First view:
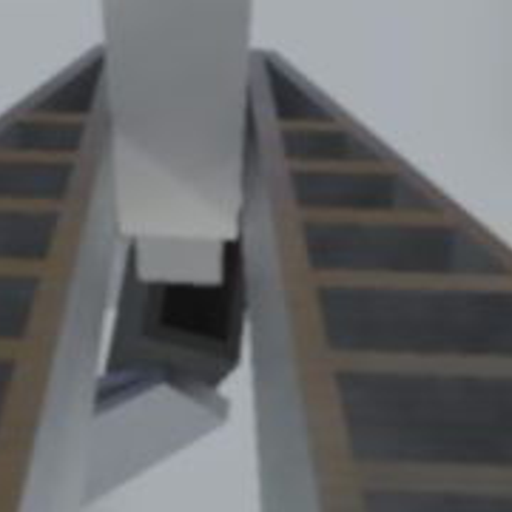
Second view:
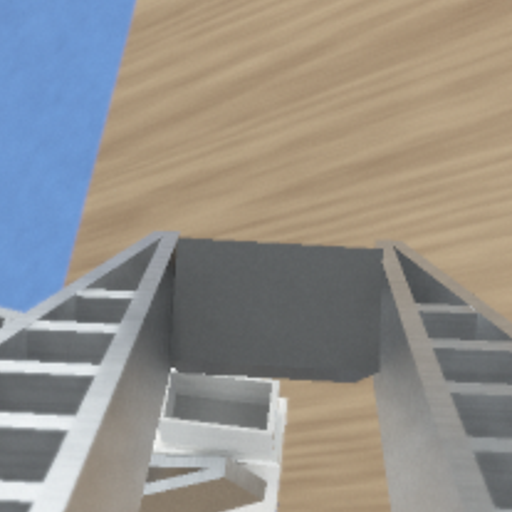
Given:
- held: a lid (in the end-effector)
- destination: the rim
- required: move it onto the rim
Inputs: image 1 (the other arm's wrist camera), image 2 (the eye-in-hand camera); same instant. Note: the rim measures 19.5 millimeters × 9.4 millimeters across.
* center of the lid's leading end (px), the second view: x=268, y=326
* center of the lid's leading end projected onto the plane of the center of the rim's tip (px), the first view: x=205, y=161
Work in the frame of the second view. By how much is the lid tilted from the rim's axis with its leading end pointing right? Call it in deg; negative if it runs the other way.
-1
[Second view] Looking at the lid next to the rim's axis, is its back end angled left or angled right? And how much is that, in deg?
1 deg right
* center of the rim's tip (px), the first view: x=184, y=211
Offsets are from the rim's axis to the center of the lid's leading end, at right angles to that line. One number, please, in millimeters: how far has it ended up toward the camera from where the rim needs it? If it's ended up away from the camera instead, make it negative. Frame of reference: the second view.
-1.1 mm
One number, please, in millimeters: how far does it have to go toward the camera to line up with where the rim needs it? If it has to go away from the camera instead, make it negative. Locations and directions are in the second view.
+1.1 mm
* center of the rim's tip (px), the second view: x=218, y=400
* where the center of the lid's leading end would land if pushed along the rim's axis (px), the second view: x=265, y=393
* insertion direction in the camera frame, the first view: [-0.01, -0.64, -0.77]
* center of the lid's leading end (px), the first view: x=202, y=270
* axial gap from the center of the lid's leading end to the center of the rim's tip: 26.9 mm
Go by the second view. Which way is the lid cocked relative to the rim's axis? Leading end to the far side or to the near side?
far side
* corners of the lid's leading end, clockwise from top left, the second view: x=184, y=269, x=357, y=279, x=353, y=383, x=178, y=373
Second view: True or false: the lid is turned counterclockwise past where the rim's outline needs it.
True
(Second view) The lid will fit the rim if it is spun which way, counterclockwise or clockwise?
clockwise
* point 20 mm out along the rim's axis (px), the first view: x=184, y=292
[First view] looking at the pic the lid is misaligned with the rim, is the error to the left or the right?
to the right
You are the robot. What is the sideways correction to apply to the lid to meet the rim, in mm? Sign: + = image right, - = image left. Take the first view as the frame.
-2.5 mm
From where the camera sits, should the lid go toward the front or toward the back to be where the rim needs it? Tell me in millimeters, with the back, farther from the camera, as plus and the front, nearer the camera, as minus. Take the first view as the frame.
-7.5 mm
